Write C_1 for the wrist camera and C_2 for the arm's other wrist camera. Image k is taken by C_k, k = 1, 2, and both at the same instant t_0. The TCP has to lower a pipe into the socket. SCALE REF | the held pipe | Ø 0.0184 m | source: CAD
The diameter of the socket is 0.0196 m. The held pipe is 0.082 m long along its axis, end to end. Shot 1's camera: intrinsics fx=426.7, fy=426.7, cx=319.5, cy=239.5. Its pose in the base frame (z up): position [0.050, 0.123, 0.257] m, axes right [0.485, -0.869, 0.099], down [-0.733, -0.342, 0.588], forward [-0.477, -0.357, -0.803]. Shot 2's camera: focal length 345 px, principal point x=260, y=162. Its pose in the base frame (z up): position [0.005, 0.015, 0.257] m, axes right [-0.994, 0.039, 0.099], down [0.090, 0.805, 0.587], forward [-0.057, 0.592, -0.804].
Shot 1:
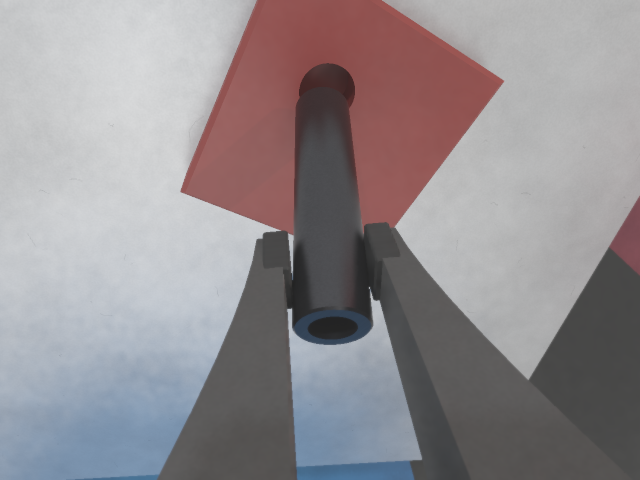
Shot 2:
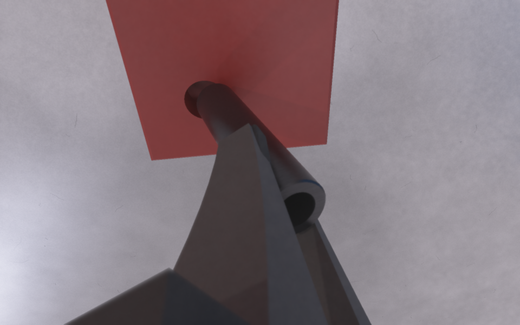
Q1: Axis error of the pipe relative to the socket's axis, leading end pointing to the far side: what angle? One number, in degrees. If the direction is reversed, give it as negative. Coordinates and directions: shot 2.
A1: 7

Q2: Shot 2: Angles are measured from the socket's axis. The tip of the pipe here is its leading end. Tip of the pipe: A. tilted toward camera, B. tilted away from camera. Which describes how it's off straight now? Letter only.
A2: B

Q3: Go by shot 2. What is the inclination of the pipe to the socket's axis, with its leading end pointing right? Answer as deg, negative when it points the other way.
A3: -15

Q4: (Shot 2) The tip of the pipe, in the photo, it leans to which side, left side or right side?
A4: left

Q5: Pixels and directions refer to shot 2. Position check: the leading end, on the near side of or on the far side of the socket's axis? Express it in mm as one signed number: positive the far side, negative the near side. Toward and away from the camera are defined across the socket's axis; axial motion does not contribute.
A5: -1.1
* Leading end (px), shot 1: x=322, y=110
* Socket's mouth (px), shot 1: x=327, y=92
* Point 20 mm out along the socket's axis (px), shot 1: x=334, y=113
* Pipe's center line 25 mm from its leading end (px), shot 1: x=324, y=159
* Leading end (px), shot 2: x=216, y=103
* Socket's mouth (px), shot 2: x=205, y=100
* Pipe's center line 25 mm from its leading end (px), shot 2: x=233, y=125
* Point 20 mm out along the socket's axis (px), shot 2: x=204, y=121
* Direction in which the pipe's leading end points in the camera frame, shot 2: [-0.36, -0.48, 0.80]
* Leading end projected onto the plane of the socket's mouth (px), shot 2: x=216, y=98
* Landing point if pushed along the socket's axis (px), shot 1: x=320, y=106
